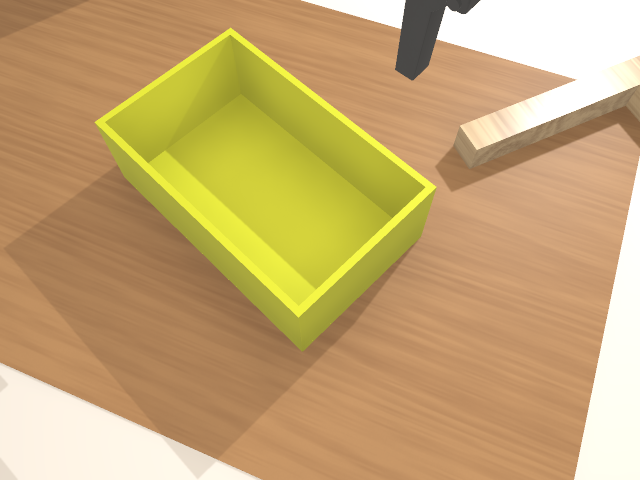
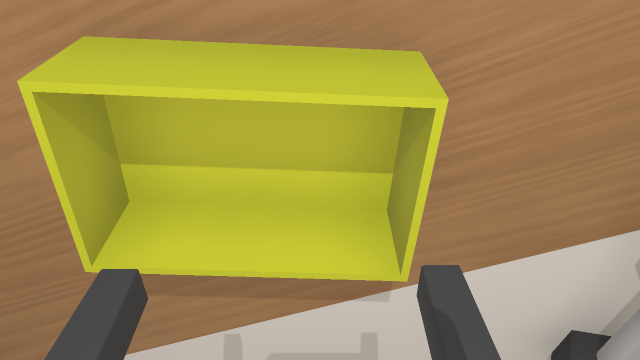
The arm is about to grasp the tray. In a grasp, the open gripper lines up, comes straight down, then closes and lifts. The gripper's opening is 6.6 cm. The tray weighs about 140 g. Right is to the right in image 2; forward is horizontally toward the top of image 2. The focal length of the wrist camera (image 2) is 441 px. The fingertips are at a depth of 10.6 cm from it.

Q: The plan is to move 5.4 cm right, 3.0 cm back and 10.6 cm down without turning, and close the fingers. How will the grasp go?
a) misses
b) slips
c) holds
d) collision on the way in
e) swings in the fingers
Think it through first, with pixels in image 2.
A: Open fingertips: (344, 159) and (482, 157)
Their height above the table: 3.0 cm
Way in: clear.
The fingers overlap it by 2.5 cm from their tips.
Width at the pads: 0.4 cm
Once gripped, the pads press on it head-on.
Weight: about 140 g
Center of mass: (252, 155), 7.8 cm horizontally from the middle of where it's gripped
The pads can hold that.
Answer: c
